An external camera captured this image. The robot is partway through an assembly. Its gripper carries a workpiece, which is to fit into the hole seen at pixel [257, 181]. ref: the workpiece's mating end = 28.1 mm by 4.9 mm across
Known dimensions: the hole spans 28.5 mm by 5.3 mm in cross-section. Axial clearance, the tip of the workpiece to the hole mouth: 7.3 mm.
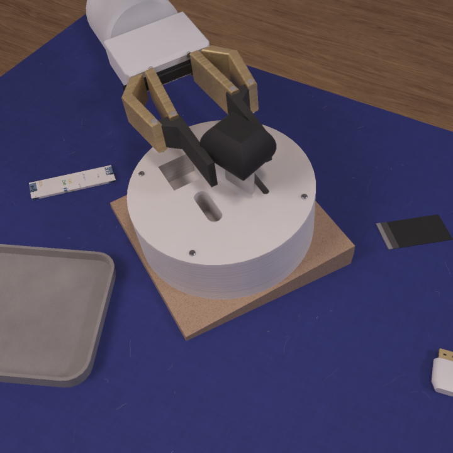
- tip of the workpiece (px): [239, 185]
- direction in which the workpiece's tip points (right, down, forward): [0.05, 0.61, 0.79]

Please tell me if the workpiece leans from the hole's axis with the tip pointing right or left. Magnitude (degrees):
2.2° left

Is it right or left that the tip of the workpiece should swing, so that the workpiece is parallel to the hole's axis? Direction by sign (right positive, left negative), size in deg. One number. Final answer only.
2.2

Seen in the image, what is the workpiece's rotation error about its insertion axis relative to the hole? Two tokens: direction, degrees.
anticlockwise 18.3
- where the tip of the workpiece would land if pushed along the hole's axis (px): [240, 191]

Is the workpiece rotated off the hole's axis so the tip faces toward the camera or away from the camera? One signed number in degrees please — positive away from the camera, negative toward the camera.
-1.1

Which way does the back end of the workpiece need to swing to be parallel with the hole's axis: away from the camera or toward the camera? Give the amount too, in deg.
1.1° toward
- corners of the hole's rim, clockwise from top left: [245, 172], [251, 169], [270, 192], [264, 195]

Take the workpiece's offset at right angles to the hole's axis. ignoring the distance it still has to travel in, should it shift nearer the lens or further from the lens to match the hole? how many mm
further from the lens, 7.9 mm

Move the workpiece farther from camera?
Yes

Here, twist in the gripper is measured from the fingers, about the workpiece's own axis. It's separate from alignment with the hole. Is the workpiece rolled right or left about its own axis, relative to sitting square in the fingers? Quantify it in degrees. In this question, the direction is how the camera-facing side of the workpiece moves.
19.7° right
